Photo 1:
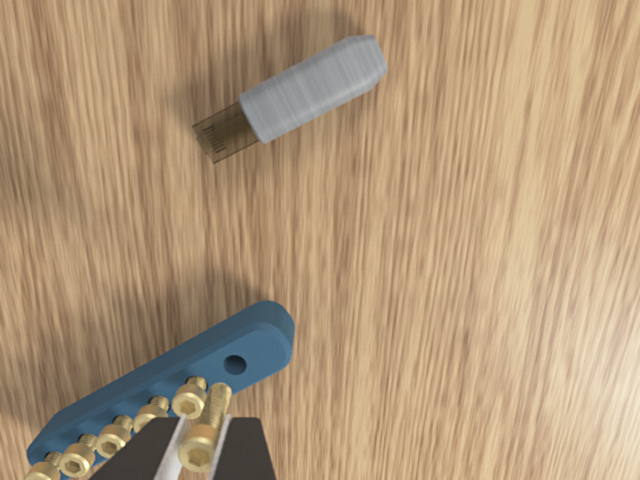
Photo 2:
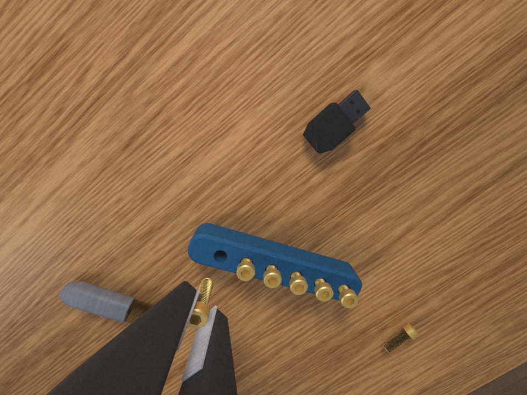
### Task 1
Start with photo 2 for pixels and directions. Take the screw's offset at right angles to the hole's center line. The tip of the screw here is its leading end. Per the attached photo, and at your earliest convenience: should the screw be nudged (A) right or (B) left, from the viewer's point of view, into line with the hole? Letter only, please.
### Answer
A
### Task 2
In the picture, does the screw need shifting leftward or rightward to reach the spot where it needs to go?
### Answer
It needs shifting rightward.
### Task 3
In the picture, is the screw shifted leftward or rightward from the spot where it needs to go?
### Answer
It's shifted leftward.
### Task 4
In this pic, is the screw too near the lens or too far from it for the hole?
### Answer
Too far
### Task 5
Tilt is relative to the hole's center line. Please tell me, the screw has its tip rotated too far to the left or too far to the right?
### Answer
Too far to the right.
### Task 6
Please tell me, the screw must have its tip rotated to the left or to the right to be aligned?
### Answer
To the left.
